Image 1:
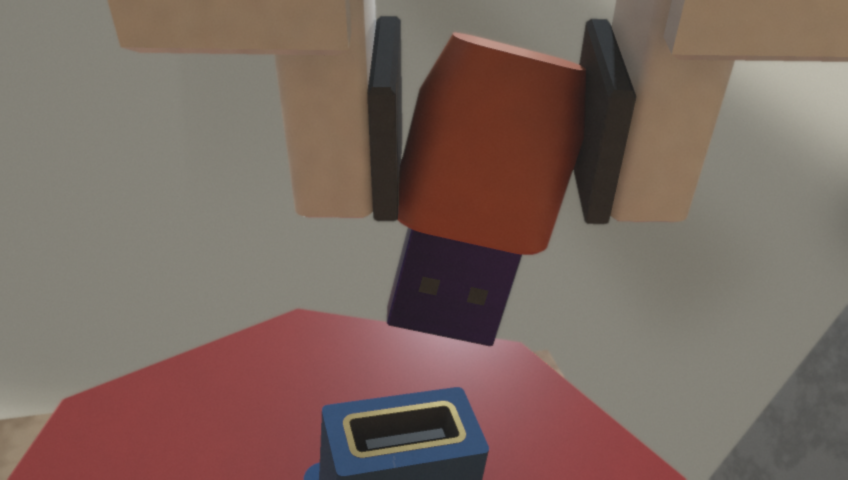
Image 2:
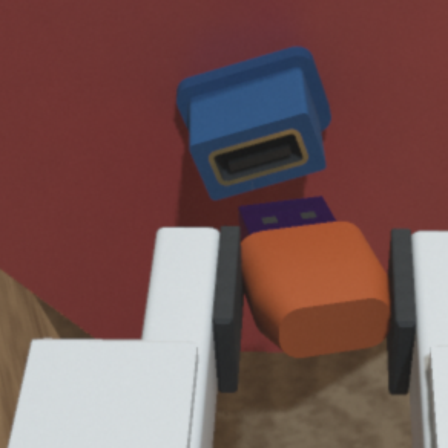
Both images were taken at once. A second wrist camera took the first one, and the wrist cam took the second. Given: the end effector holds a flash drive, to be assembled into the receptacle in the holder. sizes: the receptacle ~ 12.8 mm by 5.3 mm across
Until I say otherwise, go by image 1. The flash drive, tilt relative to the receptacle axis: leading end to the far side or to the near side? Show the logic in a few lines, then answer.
If it were straight, the flash drive would be seen about 50° from end-on
It's seen about 63° from end-on
Its back end leans 63 - 50 = 13° to the far side, so its leading end points to the near side
Final answer: Near side
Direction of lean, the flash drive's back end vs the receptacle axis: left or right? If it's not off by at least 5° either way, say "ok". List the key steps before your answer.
Leading end at (438, 327)
30 mm back along its center line: (516, 62)
If it were straight, that would be at (476, 73)
The difference has a component of 40.3 px right
At about 10.7 px/mm, that's 40.3 / 10.7 = 3.8 mm
Its back end leans asin(3.8 / 30) = 7° that way, so its leading end points left
Final answer: Right
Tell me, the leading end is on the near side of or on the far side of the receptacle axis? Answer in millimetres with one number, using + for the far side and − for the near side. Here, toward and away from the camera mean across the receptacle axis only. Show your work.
Image 1: leading end at (438, 327), receptacle at (404, 428)
Image 2: leading end at (281, 214), receptacle at (258, 157)
Let g be the gap along the axis, d the offset away from image 1's camera, and s the offset to the right in image 1
s ≈ 2.3 mm
In image 1 it looks 11.2 mm out along the axis: 0.67 g + 0.74 d - 0.01 s = 11.2
In image 2 it looks 8.1 mm out along the axis: 0.58 g - 0.81 d + 0.11 s = 8.1
Solving: g = 15.3 mm, d = 1.3 mm
Final answer: 1.3
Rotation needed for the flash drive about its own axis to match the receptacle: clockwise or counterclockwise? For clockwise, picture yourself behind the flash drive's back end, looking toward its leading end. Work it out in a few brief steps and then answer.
Across its leading end, its midline runs from (386, 316) to (490, 338)
Matched to the receptacle, that would run from (388, 324) to (487, 330)
So it's rolled about 16° clockwise
Final answer: Counterclockwise
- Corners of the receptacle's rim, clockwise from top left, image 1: (348, 419), (448, 405), (461, 437), (357, 453)
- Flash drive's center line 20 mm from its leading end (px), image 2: (313, 282)
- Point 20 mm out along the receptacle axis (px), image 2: (265, 243)
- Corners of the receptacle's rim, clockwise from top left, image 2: (212, 155), (294, 132), (304, 159), (223, 182)
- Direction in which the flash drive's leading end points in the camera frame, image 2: [-0.22, -0.41, 0.89]
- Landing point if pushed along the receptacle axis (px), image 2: (274, 151)
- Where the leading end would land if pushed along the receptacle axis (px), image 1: (424, 422)
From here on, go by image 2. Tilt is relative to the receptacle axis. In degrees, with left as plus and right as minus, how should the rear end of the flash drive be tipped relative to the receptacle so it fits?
+9°
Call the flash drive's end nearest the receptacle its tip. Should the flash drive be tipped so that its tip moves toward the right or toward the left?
Its tip should move toward the right.
